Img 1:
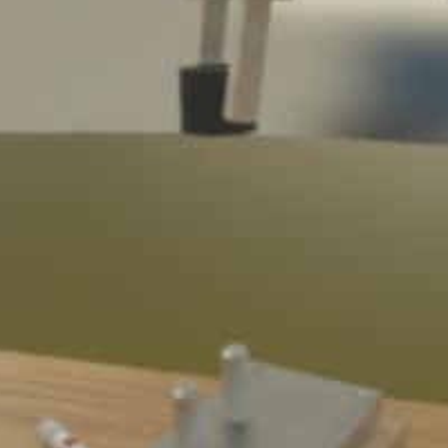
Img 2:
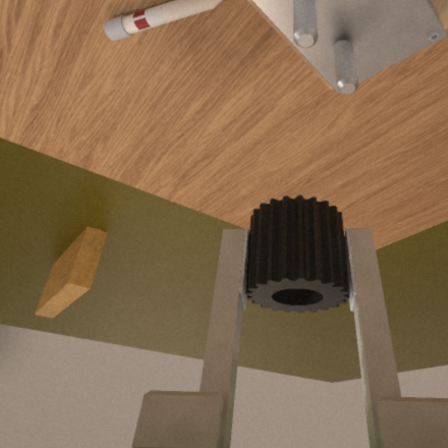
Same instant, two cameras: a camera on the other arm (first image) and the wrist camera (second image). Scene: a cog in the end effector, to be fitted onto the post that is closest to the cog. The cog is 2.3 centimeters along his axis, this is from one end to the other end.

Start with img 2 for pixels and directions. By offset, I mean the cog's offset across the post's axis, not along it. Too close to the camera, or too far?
Too far.
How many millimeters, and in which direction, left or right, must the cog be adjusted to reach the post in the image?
5 mm, right
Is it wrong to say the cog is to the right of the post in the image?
Yes
